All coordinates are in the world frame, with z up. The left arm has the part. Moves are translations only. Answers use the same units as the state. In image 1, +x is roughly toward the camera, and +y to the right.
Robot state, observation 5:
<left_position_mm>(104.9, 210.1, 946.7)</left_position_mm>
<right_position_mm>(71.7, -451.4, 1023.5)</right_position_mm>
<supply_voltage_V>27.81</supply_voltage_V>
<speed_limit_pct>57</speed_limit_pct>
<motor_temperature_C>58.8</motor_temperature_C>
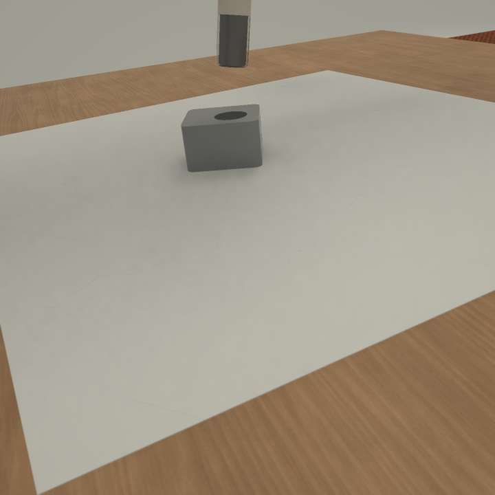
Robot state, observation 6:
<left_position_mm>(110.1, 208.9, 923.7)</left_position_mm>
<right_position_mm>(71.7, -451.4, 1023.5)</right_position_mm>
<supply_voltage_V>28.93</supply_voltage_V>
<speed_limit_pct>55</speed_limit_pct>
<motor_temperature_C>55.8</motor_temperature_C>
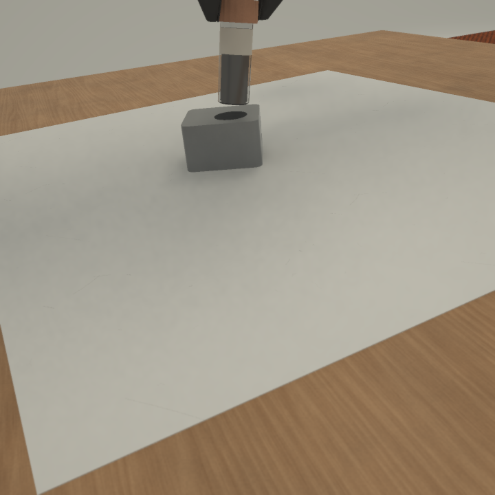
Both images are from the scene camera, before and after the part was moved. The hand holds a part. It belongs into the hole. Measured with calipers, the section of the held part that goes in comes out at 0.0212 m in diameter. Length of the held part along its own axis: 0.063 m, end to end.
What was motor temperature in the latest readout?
55.8 C
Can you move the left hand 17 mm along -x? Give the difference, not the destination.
(-17.0, 0.0, 0.0)
